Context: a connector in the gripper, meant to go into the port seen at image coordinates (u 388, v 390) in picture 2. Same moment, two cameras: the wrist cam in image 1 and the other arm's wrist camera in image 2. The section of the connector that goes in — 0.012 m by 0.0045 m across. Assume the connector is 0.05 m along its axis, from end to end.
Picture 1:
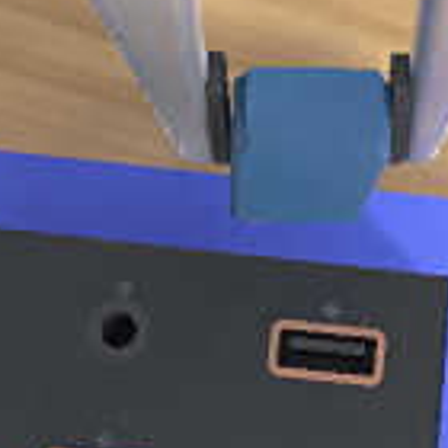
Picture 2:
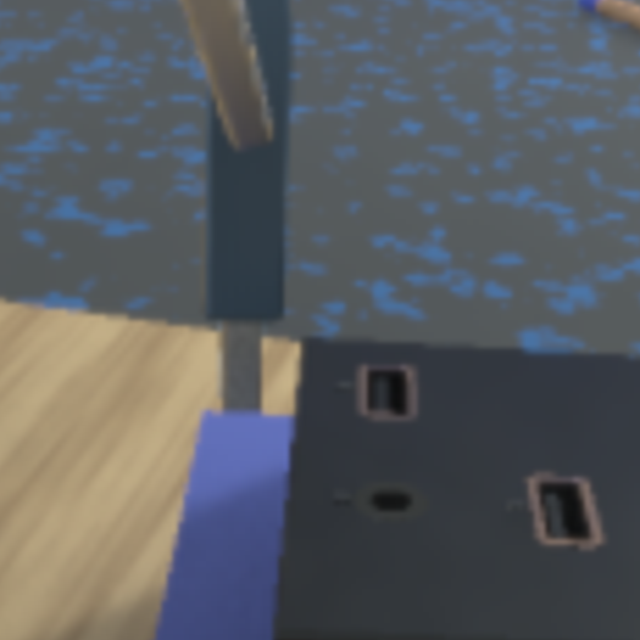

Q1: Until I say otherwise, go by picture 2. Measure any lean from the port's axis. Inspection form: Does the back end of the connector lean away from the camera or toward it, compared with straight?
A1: The back end leans 3° away from the camera.
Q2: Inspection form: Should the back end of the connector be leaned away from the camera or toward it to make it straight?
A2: The back end should be leaned 3° toward the camera.
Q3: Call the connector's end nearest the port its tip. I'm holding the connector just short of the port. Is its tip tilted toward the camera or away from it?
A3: Toward the camera.
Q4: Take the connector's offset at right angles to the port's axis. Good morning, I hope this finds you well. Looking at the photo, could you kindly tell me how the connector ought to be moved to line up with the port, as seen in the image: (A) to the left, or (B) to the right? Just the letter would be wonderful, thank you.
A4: B
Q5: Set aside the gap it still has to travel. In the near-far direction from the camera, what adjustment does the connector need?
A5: Move it farther from the camera.
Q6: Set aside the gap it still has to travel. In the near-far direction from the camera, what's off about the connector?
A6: It's too near the camera.
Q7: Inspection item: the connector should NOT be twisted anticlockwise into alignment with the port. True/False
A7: True
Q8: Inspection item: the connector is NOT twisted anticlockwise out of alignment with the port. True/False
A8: False
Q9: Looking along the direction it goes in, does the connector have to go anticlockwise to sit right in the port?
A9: No
